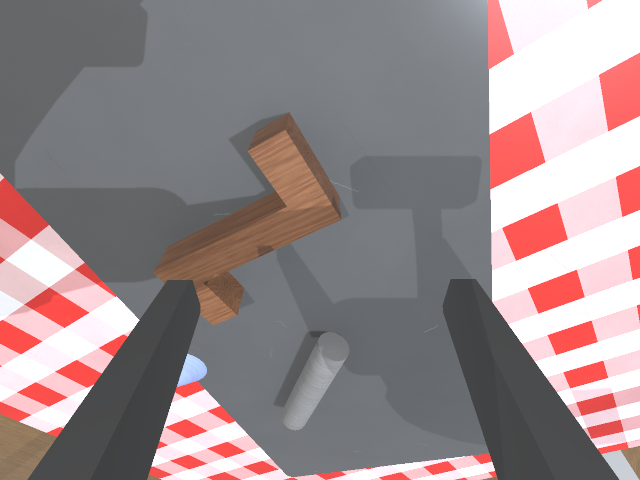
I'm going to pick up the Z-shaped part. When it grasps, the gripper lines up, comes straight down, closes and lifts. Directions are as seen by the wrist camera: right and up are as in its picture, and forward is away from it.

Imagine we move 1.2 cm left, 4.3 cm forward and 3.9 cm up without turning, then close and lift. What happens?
The fingers miss it, and close on air.

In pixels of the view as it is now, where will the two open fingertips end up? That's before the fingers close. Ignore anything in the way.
(204, 193) and (385, 192)

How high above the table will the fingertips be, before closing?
2.6 cm

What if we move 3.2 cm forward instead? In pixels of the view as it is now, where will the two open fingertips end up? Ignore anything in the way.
(224, 281) and (418, 280)

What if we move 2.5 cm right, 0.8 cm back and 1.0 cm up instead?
(270, 264) and (538, 263)

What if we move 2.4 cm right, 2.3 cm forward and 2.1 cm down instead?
(279, 337) and (486, 336)
